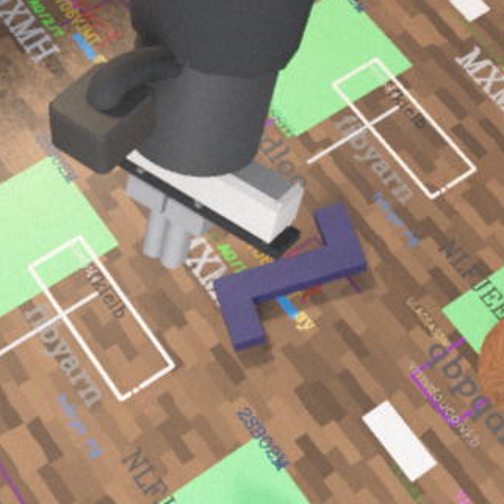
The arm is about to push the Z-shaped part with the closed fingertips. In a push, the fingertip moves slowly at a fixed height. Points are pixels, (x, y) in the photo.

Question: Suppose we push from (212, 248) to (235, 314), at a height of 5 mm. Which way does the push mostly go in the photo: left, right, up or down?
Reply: down

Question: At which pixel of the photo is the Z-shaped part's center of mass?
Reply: (289, 275)

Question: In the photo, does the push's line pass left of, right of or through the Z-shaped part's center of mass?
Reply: Left of it

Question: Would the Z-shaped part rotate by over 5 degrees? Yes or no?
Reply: Yes
